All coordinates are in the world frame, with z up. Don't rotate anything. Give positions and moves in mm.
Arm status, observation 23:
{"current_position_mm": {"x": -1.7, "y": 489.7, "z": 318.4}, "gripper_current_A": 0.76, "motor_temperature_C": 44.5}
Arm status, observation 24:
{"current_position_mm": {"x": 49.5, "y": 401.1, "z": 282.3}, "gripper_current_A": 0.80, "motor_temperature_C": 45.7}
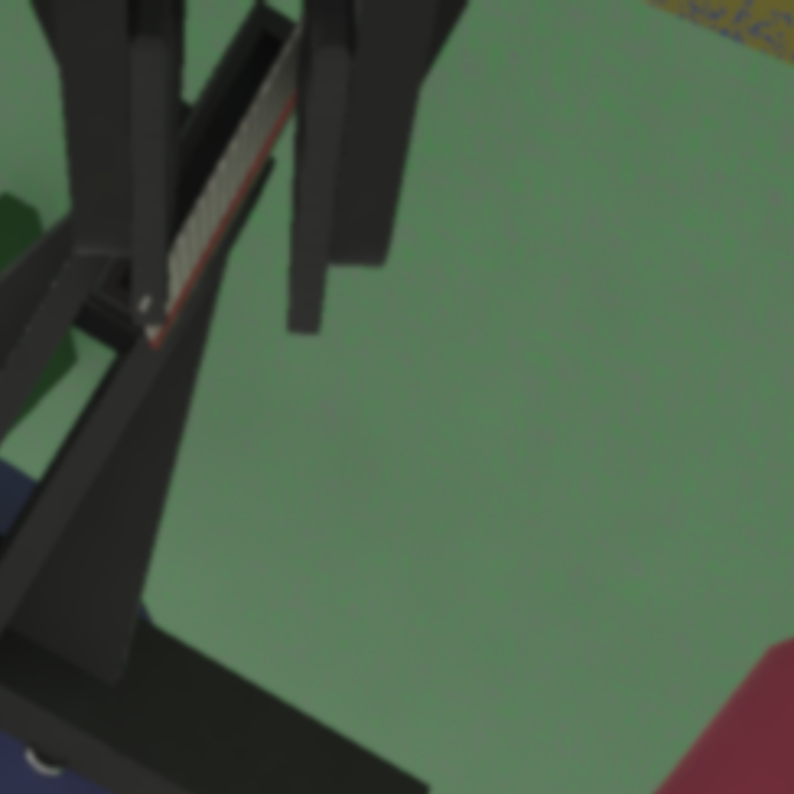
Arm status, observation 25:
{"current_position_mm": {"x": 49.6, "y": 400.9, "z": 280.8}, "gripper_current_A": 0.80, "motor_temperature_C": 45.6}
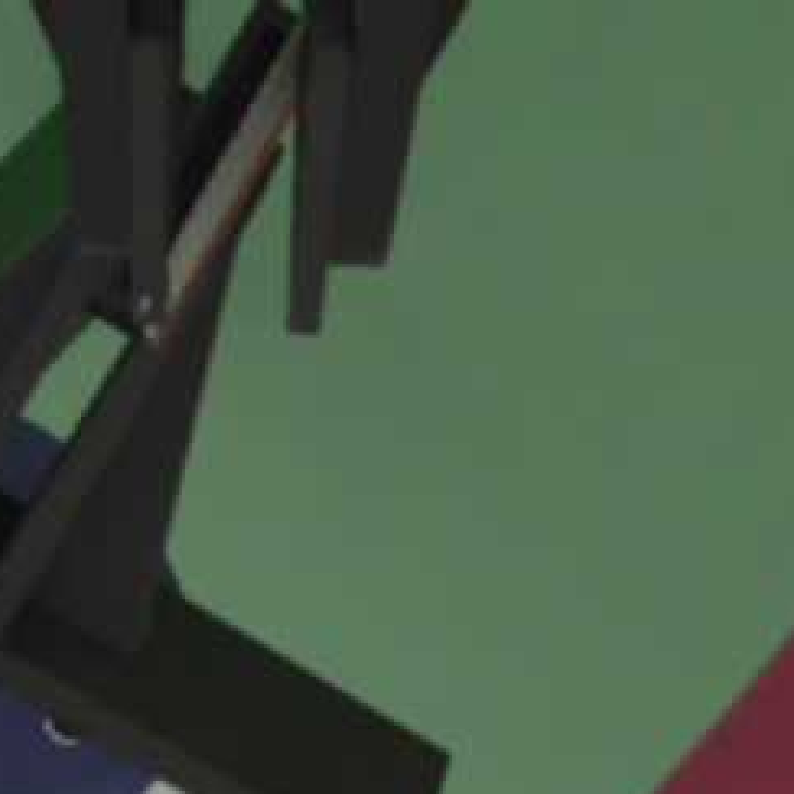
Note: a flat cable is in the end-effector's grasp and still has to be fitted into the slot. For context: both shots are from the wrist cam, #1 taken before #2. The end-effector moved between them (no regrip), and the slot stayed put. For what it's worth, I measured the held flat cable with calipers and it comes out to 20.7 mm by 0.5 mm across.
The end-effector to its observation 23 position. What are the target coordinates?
{"x": -1.7, "y": 489.7, "z": 318.4}
